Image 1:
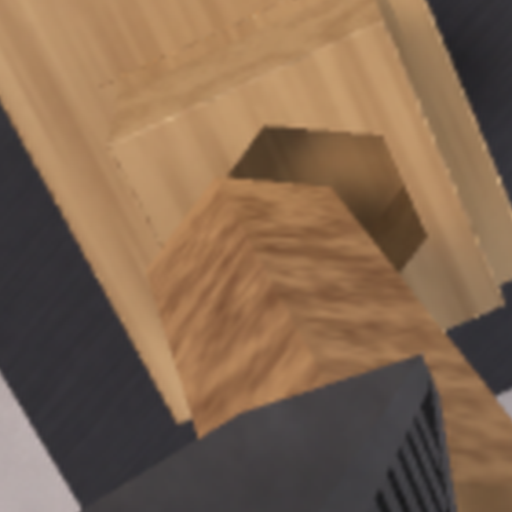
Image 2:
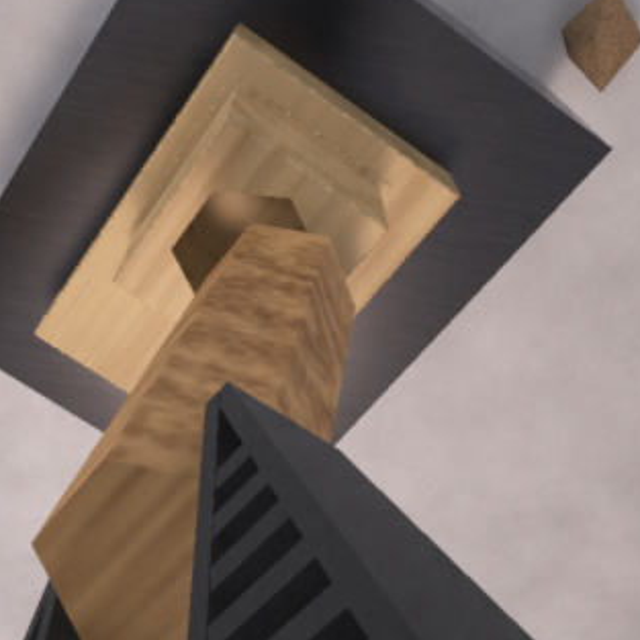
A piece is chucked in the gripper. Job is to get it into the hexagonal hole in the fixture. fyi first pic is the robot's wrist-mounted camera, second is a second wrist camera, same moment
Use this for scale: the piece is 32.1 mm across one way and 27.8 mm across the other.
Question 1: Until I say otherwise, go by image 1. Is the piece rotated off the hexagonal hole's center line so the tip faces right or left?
left
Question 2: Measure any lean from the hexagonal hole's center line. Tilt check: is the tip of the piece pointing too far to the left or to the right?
left
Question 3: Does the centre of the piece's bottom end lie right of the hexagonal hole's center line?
no
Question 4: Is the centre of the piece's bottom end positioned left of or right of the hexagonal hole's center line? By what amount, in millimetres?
8.2 mm left
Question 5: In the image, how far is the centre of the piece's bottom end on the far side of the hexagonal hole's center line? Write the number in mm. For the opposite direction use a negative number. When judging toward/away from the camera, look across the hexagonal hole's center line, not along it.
+3.5
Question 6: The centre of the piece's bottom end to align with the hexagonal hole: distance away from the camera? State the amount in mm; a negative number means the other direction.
-3.5
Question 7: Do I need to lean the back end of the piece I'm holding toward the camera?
No.
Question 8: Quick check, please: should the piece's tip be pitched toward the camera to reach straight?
Yes
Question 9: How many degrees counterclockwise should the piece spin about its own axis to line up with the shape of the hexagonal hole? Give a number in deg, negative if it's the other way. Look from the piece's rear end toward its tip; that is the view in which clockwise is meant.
+2.5
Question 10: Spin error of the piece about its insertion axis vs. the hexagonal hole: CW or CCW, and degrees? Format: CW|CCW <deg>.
CW 2.5
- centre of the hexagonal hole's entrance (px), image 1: (312, 228)
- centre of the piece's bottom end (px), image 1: (260, 279)
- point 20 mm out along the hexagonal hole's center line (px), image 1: (321, 279)
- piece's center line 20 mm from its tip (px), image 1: (285, 327)
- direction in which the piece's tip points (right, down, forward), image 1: [-0.20, -0.36, 0.91]
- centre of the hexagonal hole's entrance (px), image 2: (245, 257)
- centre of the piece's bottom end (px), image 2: (280, 292)
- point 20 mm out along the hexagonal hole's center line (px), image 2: (239, 295)
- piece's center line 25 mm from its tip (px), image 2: (261, 337)
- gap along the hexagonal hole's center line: 8.3 mm
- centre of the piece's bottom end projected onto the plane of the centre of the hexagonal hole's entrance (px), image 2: (281, 276)
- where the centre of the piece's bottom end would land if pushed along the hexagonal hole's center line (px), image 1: (258, 258)
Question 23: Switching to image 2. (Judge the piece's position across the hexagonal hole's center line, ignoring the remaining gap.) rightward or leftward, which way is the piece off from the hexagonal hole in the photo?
rightward
